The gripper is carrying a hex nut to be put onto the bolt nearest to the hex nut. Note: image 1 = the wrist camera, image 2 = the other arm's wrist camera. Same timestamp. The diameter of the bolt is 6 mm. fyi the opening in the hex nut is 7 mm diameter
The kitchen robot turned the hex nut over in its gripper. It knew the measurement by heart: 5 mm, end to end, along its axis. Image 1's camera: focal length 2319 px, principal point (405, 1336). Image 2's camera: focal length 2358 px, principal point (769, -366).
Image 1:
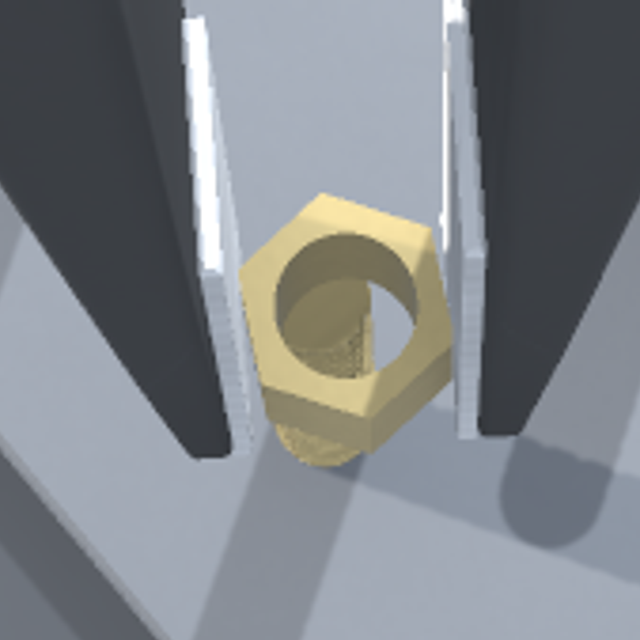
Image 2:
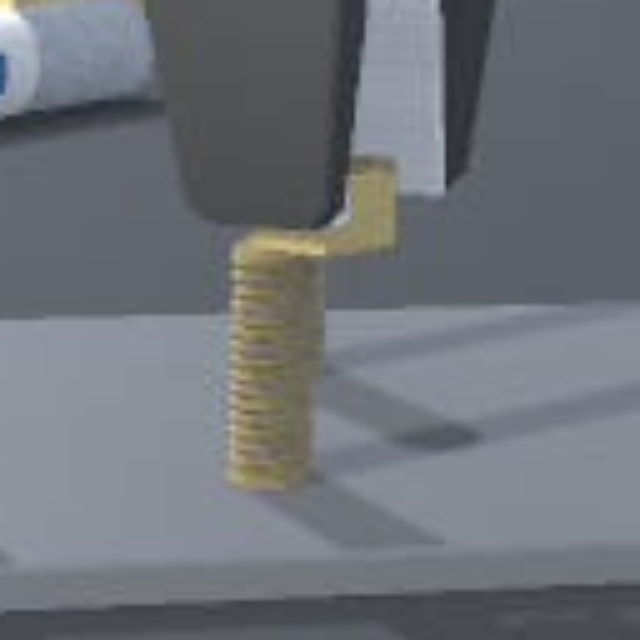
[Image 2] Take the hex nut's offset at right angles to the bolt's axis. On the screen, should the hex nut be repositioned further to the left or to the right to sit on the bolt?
It should be repositioned further to the left.
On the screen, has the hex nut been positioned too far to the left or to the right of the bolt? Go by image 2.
It has been positioned too far to the right.
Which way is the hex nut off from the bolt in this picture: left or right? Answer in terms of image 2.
right
